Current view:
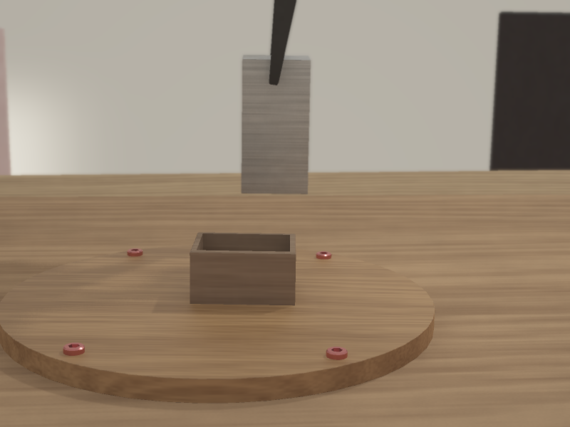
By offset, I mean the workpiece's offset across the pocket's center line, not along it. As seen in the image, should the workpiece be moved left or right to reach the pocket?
Left

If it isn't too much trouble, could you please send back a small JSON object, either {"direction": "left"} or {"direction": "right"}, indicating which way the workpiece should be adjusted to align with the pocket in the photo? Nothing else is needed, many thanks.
{"direction": "left"}

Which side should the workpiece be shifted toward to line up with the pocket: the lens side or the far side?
the lens side

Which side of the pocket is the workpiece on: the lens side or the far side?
the far side

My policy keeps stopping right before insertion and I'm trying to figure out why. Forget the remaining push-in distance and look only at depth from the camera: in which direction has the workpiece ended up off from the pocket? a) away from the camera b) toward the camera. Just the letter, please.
a

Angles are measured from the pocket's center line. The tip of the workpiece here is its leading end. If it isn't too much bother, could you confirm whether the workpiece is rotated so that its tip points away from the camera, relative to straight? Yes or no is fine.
Yes

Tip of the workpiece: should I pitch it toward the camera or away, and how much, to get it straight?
Toward, 2°
